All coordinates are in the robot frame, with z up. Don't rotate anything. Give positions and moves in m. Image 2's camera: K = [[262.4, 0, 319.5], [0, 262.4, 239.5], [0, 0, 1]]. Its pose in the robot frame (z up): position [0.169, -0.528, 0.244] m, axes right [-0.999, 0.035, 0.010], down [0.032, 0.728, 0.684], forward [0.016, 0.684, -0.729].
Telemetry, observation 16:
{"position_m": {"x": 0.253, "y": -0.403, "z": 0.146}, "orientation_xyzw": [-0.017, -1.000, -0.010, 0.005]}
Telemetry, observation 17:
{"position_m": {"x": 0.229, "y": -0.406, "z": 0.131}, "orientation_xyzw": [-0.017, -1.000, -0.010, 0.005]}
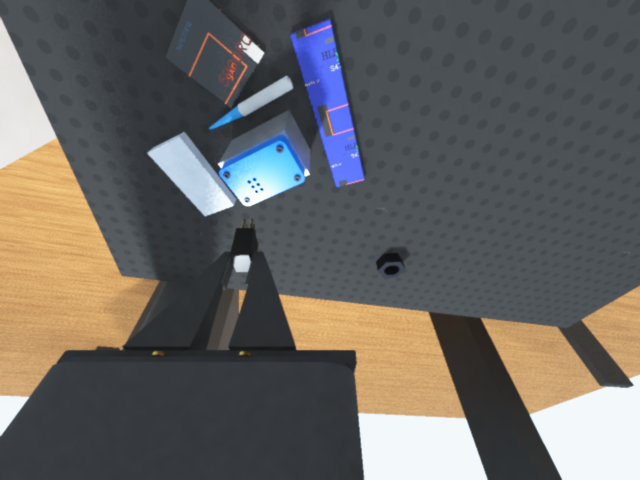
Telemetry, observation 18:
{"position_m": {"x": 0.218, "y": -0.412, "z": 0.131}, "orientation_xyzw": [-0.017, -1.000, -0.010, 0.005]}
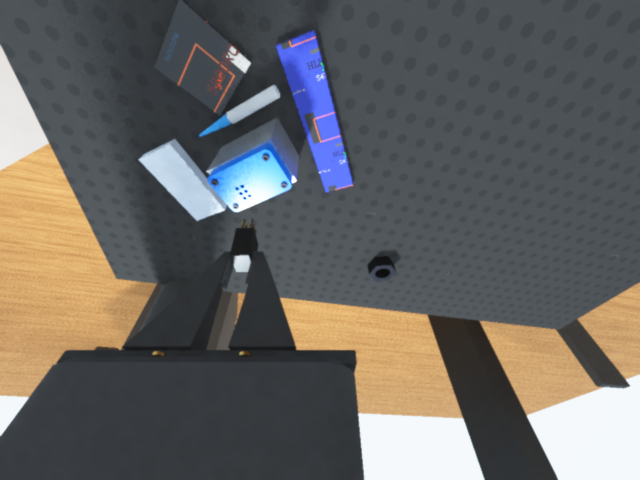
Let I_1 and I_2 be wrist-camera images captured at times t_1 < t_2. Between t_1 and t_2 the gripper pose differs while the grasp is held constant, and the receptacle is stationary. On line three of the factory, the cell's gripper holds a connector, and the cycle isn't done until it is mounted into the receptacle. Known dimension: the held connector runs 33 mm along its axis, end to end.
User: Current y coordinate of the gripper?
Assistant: -0.412 m
